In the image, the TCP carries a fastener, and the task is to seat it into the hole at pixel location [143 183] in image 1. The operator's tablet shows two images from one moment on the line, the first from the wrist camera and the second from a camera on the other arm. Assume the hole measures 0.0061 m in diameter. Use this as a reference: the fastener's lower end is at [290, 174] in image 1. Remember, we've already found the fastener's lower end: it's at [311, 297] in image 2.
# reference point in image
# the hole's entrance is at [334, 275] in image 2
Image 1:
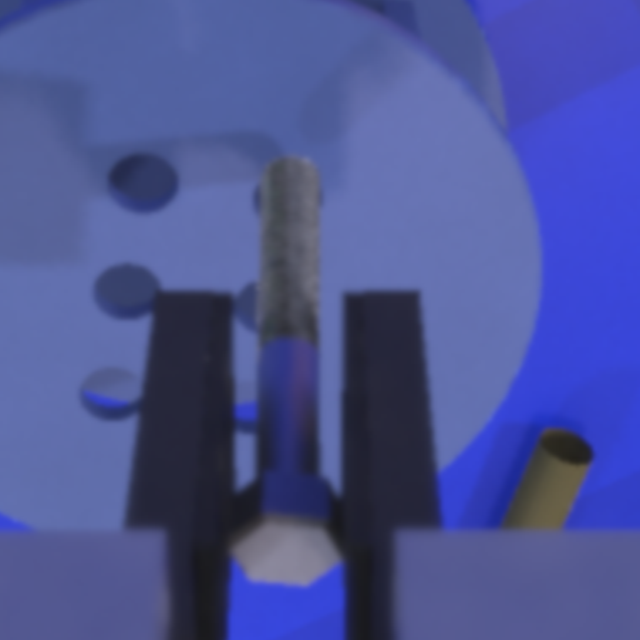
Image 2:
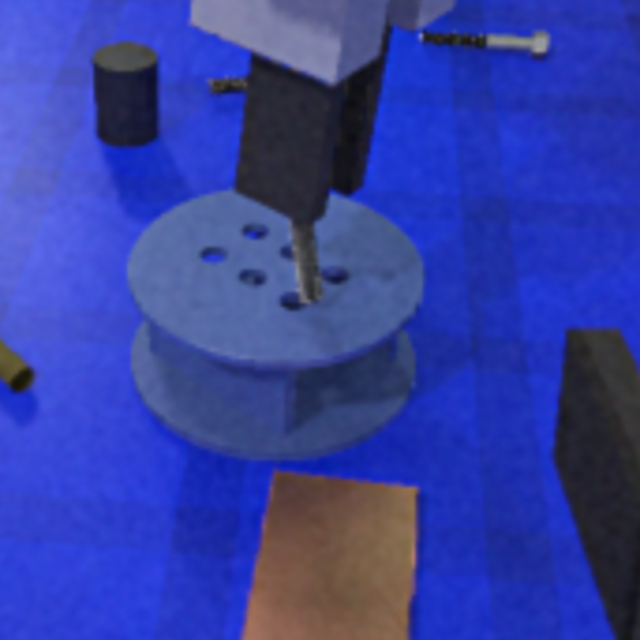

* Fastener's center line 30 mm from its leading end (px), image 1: [287, 463]
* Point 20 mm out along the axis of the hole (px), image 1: [137, 321]
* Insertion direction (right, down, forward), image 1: [-0.05, -0.49, 0.87]
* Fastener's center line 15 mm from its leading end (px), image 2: [302, 229]
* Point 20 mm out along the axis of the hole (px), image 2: [339, 193]
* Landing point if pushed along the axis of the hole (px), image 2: [310, 308]
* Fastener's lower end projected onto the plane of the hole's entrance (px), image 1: [289, 157]

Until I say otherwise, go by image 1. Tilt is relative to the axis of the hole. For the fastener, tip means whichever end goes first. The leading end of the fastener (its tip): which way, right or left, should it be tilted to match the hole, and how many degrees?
Left, 2.8°

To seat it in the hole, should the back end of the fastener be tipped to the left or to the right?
right

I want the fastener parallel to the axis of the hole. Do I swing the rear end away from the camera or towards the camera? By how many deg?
Towards, 12.9 deg

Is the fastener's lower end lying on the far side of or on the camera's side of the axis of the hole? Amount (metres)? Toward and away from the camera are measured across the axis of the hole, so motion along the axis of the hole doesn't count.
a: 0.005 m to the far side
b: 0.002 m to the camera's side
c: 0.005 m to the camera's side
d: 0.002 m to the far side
b

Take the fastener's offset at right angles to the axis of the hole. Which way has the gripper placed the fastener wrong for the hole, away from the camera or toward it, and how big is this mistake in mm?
Toward the camera, 2 mm.

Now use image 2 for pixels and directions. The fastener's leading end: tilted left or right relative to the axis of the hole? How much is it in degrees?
Right, 9.6 deg

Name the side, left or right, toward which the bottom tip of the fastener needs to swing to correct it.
left

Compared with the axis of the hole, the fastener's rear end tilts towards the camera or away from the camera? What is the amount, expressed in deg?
Away, 9.1 deg

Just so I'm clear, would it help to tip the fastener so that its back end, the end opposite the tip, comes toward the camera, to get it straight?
Yes
